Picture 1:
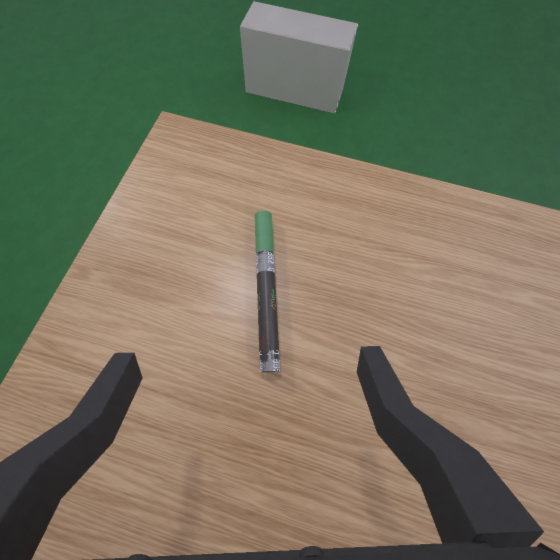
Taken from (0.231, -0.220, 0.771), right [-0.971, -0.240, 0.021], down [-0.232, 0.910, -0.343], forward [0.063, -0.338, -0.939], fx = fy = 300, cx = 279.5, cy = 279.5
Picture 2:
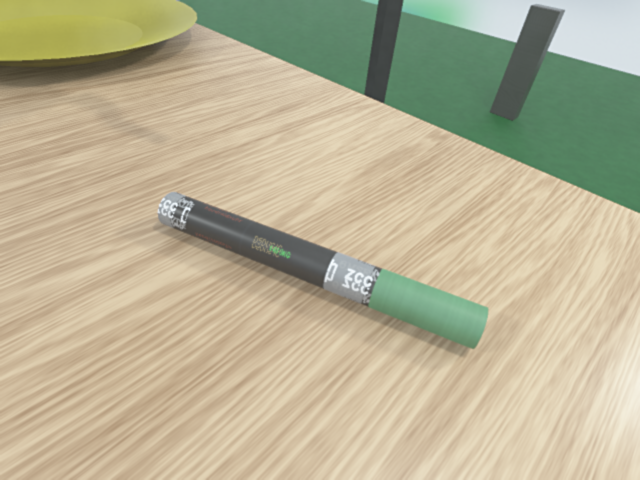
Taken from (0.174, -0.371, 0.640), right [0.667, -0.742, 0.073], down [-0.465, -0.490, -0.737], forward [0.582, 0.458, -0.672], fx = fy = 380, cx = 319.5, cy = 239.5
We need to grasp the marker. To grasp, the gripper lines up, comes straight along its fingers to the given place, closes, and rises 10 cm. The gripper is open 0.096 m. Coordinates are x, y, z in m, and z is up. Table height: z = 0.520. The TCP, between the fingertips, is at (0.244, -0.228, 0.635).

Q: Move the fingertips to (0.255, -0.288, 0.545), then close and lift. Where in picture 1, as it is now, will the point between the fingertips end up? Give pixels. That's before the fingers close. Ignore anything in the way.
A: (265, 292)

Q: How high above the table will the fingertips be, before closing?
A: 0.025 m

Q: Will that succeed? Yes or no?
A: No

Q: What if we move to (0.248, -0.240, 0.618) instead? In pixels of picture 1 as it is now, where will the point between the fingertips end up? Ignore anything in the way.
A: (250, 341)

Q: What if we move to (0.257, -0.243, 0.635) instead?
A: (230, 324)
